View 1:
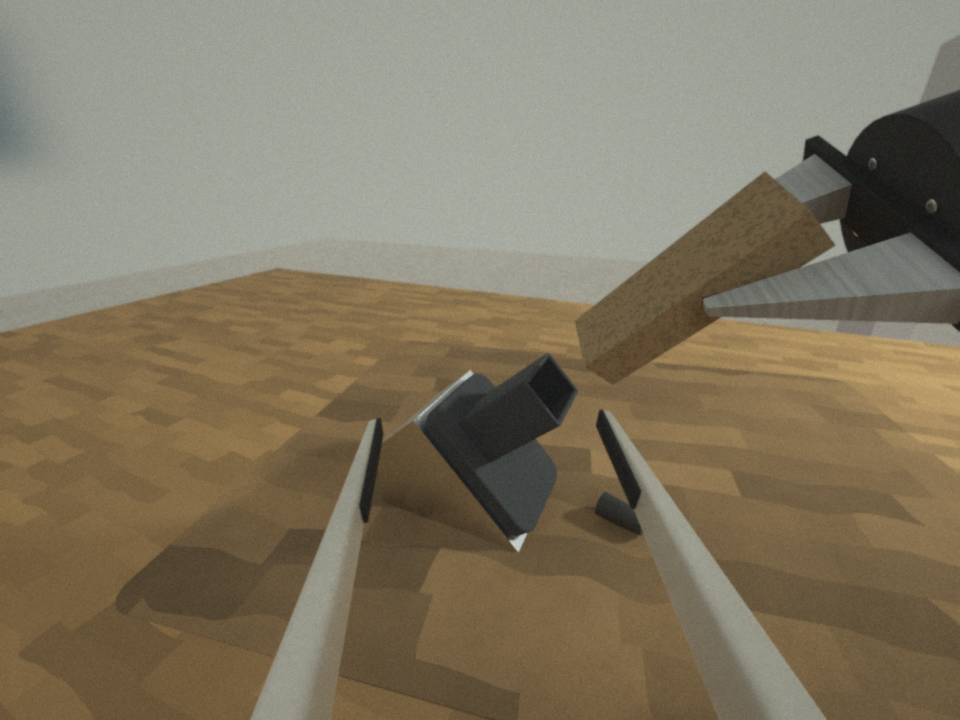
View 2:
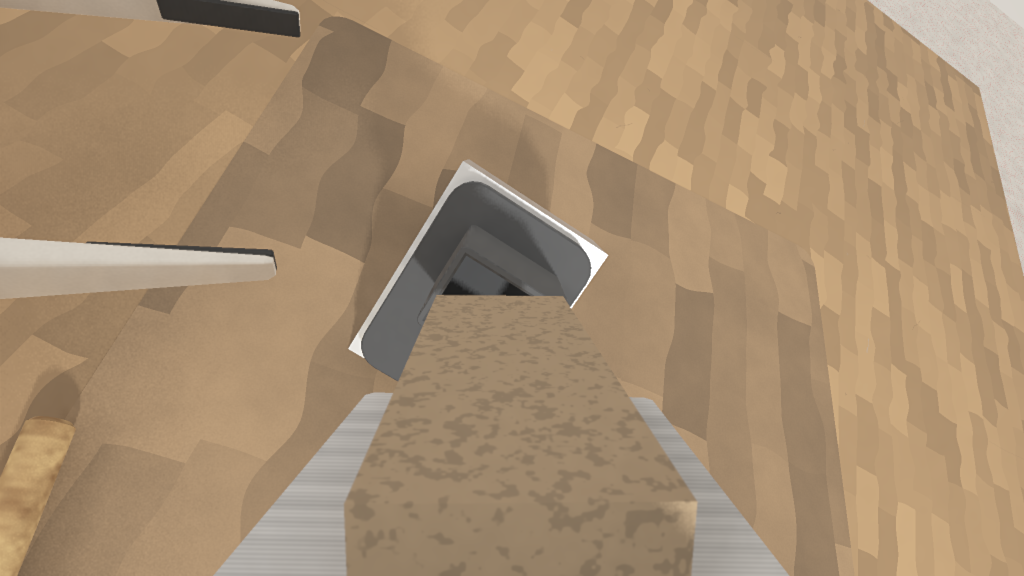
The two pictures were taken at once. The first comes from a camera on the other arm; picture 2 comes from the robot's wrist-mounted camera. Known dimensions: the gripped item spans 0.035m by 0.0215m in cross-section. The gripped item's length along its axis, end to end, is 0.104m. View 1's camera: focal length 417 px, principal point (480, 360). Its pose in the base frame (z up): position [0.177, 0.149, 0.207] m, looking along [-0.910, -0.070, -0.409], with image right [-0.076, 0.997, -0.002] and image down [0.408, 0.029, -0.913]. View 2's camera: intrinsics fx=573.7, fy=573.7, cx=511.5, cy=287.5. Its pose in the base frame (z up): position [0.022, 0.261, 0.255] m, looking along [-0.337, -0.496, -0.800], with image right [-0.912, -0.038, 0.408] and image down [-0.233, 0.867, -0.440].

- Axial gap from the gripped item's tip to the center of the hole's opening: 32 mm
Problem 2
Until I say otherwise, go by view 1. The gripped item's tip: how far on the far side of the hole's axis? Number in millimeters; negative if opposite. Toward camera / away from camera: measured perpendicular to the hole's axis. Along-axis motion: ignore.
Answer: -3
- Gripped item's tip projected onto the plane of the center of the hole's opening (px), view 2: (500, 303)
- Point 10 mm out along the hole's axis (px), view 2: (495, 327)
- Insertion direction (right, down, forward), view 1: [-0.66, 0.49, 0.56]
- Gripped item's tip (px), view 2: (499, 333)
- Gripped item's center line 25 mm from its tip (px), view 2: (501, 361)
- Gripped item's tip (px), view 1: (593, 351)
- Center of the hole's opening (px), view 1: (553, 386)
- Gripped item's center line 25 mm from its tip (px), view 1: (632, 324)
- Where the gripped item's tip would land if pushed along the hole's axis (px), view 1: (547, 380)
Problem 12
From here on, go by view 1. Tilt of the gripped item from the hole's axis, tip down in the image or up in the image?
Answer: Down
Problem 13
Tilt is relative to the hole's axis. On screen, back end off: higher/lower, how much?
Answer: Higher, 3.2°
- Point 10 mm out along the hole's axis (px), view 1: (567, 378)
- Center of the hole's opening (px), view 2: (495, 318)
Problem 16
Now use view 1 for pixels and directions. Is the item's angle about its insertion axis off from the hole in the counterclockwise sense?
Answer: Yes.
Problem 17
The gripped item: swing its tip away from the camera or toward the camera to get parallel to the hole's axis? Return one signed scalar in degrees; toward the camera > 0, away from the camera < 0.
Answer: 1.0
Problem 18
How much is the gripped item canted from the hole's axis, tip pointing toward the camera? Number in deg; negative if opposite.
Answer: -1.0
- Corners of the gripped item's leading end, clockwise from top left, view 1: (574, 320), (600, 339), (612, 385), (584, 366)
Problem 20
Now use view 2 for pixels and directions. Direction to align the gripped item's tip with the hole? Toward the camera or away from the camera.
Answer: Away
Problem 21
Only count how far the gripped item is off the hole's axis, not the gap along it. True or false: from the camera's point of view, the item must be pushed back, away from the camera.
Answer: True
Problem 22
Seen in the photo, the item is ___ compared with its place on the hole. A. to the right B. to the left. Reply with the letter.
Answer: A
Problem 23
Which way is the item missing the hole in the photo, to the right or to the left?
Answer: It's missing it to the right.
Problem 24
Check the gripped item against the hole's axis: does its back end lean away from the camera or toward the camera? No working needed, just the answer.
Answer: Toward
